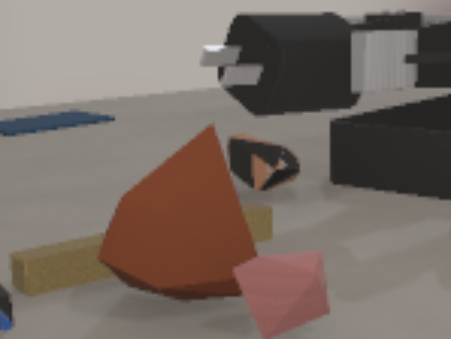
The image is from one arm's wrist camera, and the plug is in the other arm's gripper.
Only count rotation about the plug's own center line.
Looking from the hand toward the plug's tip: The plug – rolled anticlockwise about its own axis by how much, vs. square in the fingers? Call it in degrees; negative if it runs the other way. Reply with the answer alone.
27.1
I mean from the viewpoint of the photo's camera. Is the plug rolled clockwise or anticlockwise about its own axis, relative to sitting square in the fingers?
Clockwise
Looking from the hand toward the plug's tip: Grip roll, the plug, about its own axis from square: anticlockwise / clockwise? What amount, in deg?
Anticlockwise, 27.1 deg
